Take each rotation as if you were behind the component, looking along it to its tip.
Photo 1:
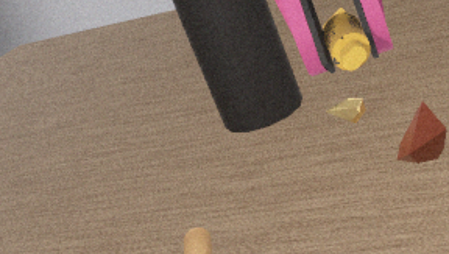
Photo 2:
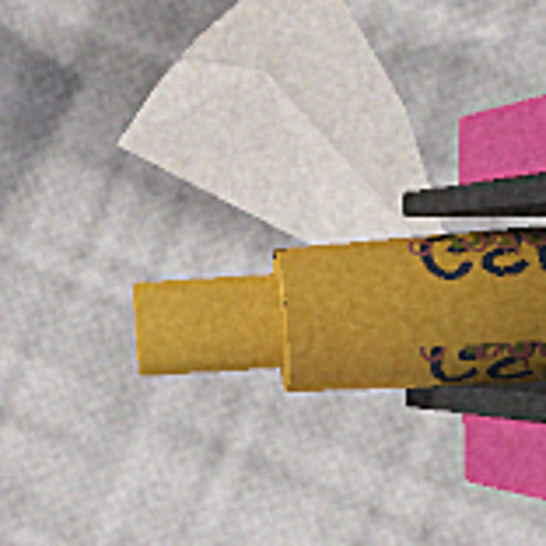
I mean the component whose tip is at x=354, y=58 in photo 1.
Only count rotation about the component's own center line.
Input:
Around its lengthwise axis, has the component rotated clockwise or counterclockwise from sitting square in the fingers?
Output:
Clockwise
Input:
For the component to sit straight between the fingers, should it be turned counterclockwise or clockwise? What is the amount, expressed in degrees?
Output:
26.6° counterclockwise
